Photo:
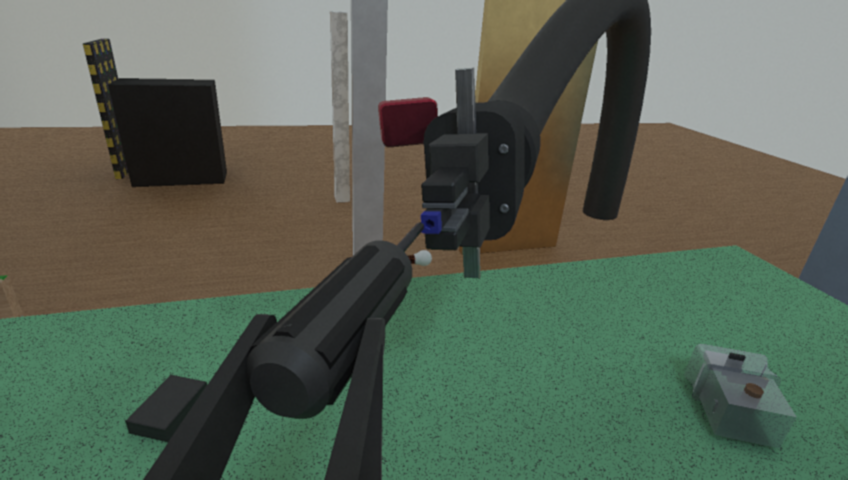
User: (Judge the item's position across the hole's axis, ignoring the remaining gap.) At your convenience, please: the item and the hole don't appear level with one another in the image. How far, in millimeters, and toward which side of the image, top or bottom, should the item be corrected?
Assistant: Toward the bottom, 3.5 mm

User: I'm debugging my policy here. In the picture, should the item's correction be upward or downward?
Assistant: Downward
